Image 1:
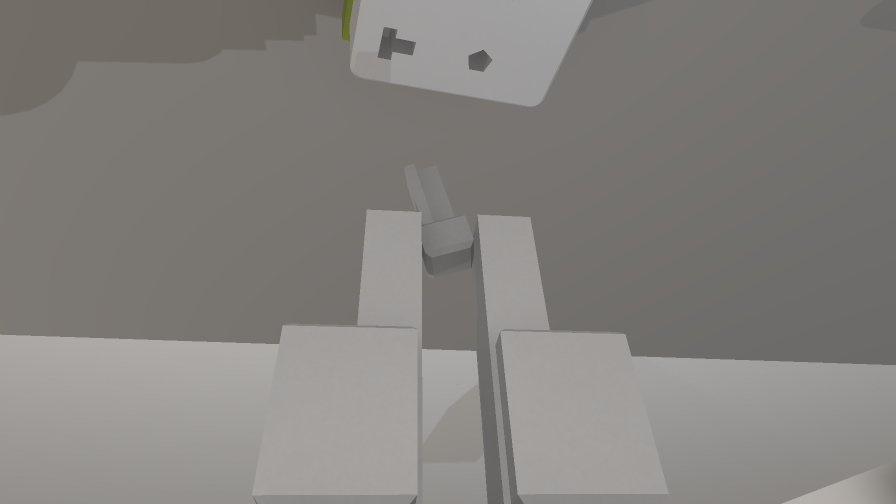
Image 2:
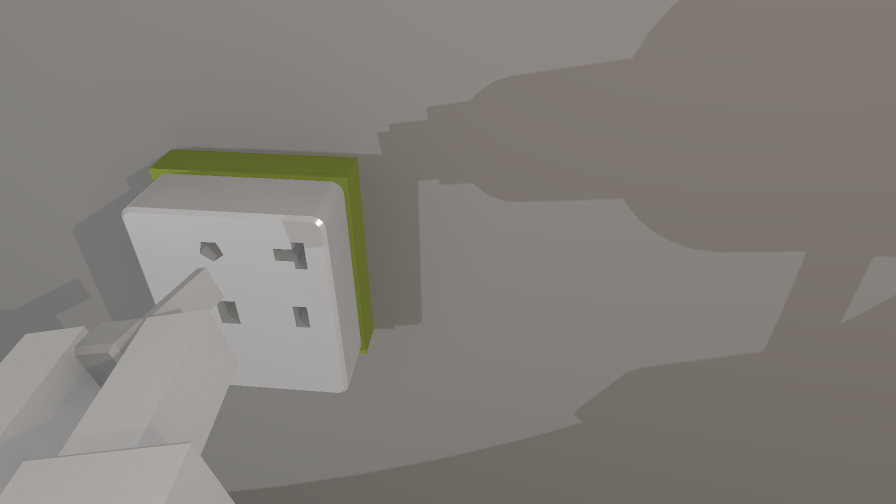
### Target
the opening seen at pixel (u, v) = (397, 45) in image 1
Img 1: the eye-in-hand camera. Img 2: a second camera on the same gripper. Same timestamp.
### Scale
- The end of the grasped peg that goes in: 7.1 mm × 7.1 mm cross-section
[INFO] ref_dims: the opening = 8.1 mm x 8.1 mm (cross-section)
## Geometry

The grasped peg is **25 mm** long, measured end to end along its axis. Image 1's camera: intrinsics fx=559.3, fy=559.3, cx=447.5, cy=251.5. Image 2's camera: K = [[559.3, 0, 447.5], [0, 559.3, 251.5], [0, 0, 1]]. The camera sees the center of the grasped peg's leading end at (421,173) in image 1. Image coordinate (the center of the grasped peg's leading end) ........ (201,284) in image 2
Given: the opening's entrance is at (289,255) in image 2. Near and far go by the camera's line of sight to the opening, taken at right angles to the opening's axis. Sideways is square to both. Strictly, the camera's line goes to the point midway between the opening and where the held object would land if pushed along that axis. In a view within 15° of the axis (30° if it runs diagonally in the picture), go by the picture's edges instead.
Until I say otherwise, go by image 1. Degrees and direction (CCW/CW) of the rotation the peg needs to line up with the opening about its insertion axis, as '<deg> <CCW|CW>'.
19 CW
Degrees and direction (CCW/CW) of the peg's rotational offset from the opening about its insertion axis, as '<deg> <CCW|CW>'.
19 CCW
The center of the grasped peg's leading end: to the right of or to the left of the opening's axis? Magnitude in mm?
Right, 2.1 mm
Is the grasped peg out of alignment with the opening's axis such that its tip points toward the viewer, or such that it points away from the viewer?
Toward
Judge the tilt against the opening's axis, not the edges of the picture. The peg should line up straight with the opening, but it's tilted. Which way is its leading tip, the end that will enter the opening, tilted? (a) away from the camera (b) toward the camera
b
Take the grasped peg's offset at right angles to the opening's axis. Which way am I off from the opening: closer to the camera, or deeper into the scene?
Deeper into the scene.
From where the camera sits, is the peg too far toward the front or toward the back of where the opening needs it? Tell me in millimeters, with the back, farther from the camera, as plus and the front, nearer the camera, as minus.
+14.1 mm
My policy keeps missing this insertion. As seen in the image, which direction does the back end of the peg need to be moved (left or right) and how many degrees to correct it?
Left, 9 degrees
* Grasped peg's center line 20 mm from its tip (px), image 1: (445,244)
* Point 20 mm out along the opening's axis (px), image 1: (403,98)
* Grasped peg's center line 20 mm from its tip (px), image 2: (127,352)
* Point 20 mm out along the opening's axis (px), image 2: (260,307)
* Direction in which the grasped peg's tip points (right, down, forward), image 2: [0.26, -0.53, 0.81]
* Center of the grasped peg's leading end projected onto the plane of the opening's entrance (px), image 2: (255,210)
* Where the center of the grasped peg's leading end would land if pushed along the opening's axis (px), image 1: (411,94)
